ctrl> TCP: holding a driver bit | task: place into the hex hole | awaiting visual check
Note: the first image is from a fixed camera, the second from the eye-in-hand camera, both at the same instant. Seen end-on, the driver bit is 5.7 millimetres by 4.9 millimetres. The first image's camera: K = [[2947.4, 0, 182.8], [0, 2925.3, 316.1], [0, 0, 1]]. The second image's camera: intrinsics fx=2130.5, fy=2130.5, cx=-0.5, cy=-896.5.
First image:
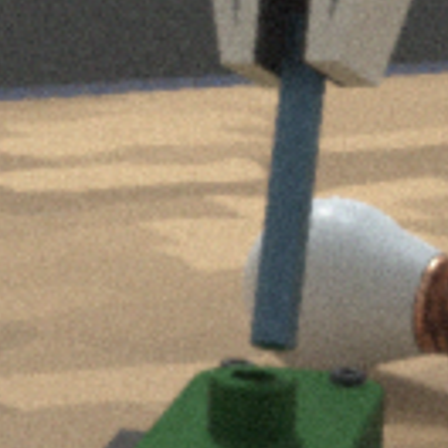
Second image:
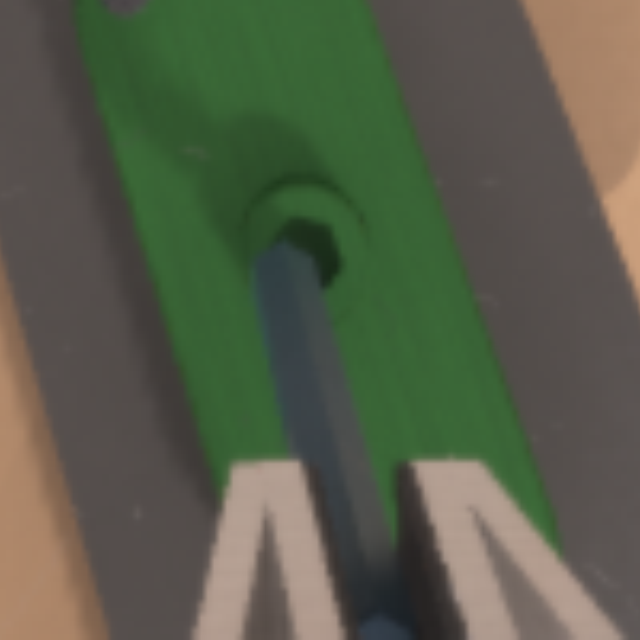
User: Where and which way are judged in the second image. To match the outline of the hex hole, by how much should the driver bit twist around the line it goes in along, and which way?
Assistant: Anticlockwise, 19°.

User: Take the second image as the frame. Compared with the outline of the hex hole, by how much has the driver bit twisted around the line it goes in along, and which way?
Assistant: Clockwise, 19°.

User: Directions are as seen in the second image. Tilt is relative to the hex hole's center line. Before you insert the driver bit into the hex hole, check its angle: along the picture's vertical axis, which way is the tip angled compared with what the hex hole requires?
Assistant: Up

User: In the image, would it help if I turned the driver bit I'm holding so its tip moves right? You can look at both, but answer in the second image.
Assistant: Yes
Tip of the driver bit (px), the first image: (272, 348)
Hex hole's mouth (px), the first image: (253, 375)
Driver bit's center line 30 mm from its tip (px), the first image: (300, 109)
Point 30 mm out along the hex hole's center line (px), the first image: (264, 133)
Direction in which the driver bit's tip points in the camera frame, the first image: [-0.12, 0.98, -0.17]
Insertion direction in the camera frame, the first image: [-0.04, 0.97, 0.23]
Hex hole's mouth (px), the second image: (305, 256)
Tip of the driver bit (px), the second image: (282, 273)
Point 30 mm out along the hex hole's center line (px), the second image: (308, 309)
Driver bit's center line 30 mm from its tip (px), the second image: (346, 525)
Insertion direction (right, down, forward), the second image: [0.12, 0.37, 0.92]
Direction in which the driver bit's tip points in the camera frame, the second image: [-0.01, -0.01, 1.00]
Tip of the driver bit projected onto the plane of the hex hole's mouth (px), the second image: (282, 268)
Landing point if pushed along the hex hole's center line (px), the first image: (271, 377)
